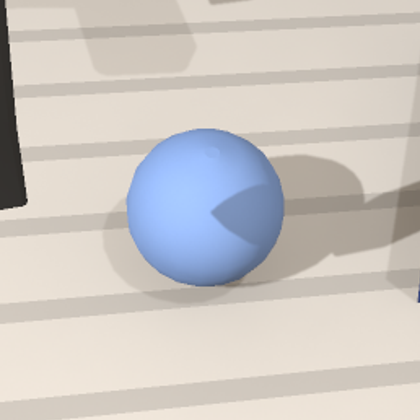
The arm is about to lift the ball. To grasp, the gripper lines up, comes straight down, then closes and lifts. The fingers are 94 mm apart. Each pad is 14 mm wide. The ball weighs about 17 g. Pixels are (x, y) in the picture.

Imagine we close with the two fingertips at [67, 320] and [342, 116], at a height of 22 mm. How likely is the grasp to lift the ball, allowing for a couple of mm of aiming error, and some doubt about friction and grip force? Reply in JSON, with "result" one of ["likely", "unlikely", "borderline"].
{"result": "likely"}
